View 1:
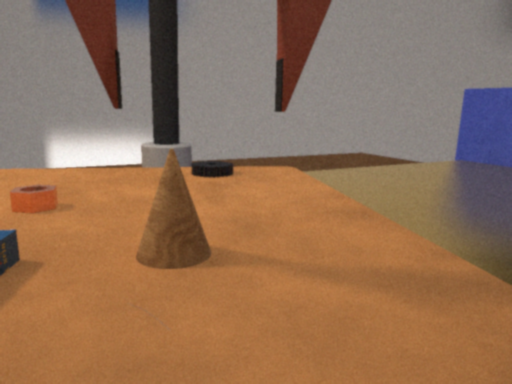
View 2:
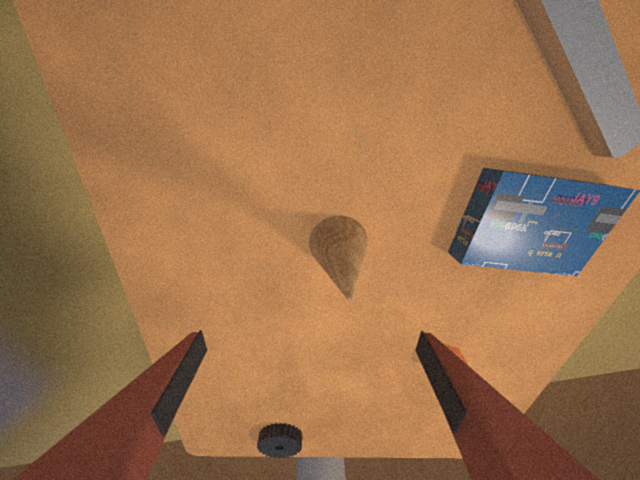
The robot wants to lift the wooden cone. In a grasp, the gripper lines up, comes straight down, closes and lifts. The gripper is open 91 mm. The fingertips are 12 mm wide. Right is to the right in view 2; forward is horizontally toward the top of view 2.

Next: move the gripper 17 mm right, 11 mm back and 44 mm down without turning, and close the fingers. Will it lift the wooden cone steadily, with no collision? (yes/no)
no

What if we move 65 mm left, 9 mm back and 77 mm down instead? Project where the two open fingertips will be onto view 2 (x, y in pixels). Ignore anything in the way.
(166, 263) and (288, 264)

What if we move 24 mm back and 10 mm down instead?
(224, 356) and (401, 356)
